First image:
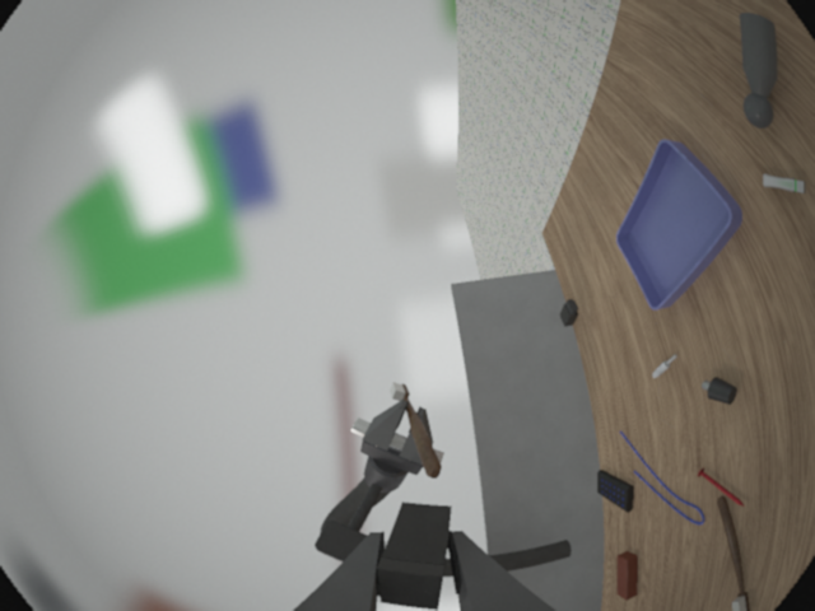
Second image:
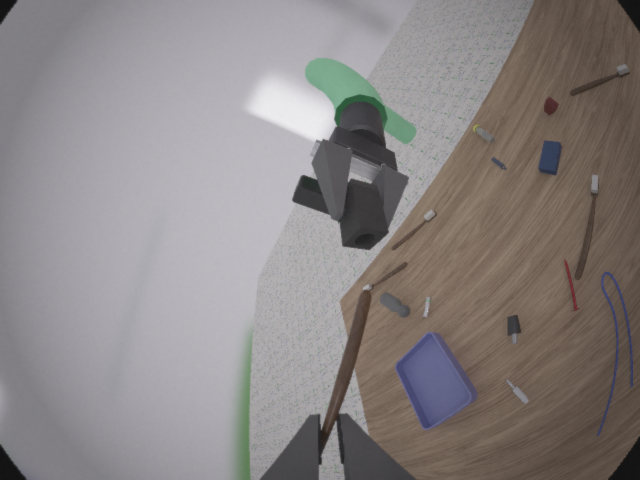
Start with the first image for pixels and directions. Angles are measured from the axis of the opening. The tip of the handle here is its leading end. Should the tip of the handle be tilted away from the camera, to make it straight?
No

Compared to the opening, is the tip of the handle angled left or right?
Right.

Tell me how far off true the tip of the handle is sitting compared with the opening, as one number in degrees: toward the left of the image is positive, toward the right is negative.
-20°

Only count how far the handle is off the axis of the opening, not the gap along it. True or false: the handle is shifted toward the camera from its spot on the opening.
True

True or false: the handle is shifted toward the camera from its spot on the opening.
True

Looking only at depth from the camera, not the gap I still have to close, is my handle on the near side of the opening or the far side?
It's on the near side.
